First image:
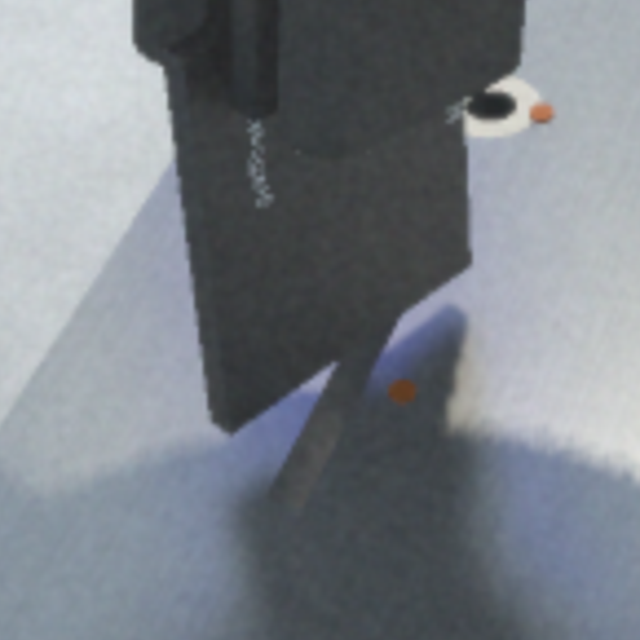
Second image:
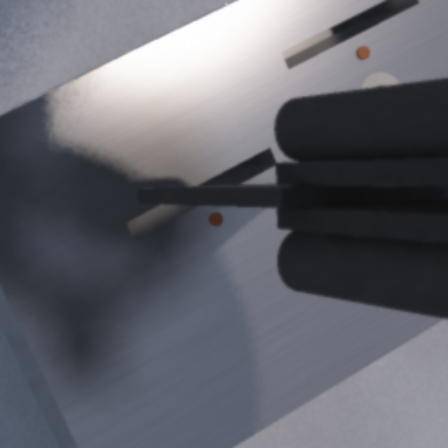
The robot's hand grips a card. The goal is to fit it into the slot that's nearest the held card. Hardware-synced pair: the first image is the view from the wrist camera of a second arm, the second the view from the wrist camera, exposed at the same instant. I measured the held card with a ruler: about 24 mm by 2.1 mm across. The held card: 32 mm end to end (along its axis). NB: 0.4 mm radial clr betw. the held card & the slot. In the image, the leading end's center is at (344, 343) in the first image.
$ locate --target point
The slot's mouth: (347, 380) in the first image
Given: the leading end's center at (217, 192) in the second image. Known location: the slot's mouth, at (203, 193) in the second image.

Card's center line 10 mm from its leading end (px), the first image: (335, 236)
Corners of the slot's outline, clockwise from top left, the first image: (388, 264), (424, 272), (301, 508), (264, 499)
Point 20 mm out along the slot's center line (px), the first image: (323, 170)
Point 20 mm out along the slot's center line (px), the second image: (283, 195)
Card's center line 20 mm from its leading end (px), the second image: (309, 193)
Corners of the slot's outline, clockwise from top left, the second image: (126, 222), (270, 147), (277, 164), (134, 240)
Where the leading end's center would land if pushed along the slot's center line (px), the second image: (204, 192)
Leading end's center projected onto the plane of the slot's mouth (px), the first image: (348, 378)
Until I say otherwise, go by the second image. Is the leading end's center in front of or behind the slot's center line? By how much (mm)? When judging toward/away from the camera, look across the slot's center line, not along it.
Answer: 0.2 mm behind
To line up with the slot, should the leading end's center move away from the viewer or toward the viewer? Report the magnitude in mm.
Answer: 0.2 mm toward
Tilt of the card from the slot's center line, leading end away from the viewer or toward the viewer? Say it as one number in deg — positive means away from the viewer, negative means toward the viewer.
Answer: -2
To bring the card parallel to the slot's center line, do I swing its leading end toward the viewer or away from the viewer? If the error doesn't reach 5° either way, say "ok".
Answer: ok
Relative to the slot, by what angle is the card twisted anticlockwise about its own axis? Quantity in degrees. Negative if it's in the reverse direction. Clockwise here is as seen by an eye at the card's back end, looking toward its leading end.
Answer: -24
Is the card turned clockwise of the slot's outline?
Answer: Yes.
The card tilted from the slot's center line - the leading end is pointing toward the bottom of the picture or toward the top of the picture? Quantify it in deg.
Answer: 1° down
